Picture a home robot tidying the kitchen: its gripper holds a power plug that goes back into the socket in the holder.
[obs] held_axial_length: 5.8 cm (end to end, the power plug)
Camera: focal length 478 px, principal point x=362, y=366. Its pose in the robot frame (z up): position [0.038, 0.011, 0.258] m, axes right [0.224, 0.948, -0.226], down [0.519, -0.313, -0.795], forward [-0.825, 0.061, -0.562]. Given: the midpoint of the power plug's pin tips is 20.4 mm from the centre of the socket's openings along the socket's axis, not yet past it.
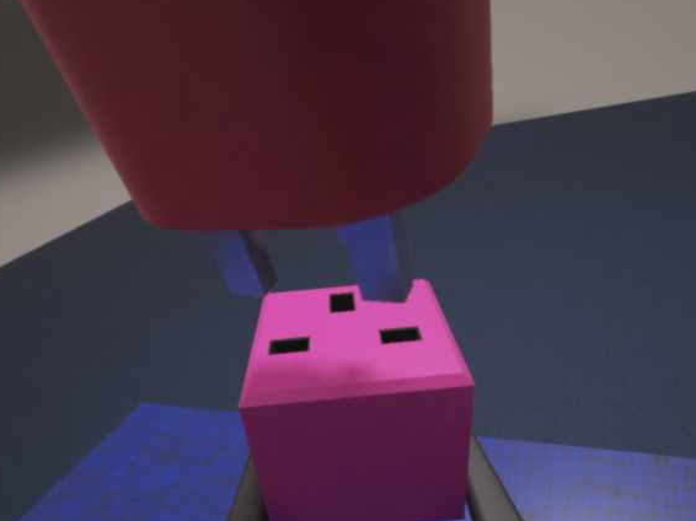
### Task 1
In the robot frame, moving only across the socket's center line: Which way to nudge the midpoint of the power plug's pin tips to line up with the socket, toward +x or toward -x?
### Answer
-x
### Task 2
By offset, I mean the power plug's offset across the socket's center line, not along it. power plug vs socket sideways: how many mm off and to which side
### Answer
1.0 mm, right
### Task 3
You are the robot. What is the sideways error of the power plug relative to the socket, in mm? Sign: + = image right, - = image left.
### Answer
+1.0 mm
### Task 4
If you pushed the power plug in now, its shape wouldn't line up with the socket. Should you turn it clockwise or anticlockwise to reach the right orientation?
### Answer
Turn it anticlockwise.
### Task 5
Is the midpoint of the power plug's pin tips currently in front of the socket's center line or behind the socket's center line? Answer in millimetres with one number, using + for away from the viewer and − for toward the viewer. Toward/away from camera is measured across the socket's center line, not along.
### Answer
-18.1
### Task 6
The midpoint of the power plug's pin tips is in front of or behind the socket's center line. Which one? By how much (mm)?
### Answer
In front, 18.1 mm
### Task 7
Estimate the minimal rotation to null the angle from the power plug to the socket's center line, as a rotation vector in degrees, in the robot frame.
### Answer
[-10, -7, 1]
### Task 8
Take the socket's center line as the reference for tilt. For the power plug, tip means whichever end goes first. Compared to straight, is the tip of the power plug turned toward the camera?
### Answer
No
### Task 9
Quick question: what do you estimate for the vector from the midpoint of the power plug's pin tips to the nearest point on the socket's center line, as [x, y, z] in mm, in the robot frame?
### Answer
[-18.1, 1.7, 0.0]
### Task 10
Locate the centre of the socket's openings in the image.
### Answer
x=343, y=317
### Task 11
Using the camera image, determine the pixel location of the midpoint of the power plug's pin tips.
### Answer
x=342, y=257
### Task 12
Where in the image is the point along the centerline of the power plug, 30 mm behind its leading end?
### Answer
x=281, y=35
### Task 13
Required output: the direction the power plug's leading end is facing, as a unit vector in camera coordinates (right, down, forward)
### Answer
[0.21, 0.71, 0.67]
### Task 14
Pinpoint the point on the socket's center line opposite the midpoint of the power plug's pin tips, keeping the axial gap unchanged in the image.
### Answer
x=333, y=223
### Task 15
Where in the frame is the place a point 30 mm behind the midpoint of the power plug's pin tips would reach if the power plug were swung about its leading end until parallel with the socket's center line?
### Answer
x=320, y=26
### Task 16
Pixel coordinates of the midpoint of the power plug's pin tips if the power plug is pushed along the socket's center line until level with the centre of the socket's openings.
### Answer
x=353, y=363
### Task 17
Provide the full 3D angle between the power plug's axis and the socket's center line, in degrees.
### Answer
12°
